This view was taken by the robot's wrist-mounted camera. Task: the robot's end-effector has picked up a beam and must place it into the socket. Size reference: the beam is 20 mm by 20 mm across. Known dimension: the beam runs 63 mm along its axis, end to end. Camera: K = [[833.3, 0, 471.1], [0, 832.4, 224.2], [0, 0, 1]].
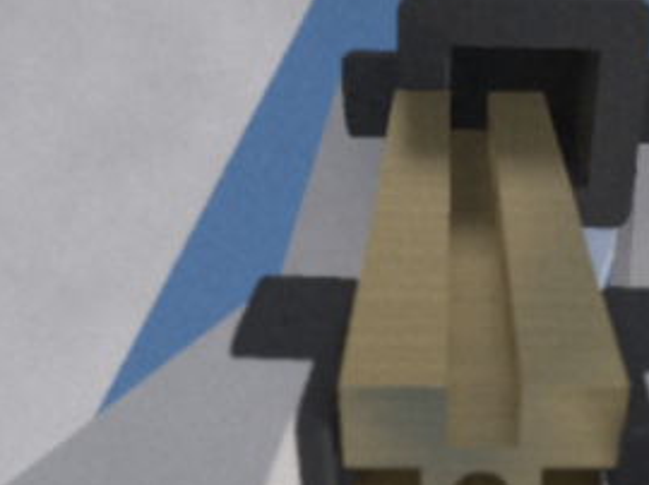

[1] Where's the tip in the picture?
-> [467, 159]
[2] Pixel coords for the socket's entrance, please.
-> [520, 120]
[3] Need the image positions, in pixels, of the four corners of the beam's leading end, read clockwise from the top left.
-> [395, 90], [542, 92], [534, 222], [398, 221]
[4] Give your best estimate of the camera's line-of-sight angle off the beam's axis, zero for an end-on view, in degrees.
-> 23°
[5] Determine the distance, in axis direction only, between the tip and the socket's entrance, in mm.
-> 2.4 mm
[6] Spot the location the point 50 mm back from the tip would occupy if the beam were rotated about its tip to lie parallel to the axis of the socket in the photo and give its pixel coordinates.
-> [462, 388]
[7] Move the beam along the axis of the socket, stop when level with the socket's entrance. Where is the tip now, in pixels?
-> [467, 152]
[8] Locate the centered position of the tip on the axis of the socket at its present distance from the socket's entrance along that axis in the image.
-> [521, 126]
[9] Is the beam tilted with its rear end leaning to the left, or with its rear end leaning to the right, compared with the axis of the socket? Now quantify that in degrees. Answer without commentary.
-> right, 1°
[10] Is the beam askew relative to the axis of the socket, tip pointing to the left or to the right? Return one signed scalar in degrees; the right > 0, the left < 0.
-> -1
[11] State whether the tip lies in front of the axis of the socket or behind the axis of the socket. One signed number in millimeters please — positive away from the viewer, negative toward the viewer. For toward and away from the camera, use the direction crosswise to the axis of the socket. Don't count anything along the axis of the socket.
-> 4.6
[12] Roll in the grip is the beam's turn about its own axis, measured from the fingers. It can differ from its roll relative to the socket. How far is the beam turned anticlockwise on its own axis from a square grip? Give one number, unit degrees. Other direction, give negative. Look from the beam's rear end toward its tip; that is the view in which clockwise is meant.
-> 0
